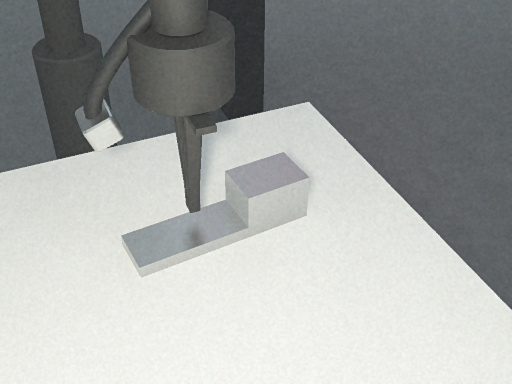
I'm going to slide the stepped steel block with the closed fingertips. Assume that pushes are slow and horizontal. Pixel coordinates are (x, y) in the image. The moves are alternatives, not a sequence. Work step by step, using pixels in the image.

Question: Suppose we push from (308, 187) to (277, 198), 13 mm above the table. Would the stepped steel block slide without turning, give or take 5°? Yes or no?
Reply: Center of mass: (242, 206)
Looking along the push, its line passes 1 mm left of the center of mass.
That leaves almost no lever to turn it.
Answer: Yes

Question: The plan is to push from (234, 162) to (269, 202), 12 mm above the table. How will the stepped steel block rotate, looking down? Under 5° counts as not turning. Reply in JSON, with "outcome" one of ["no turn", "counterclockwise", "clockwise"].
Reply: Center of mass: (242, 206)
Looking along the push, its line passes 29 mm left of the center of mass.
Pushing on the left turns it clockwise.
Answer: {"outcome": "clockwise"}
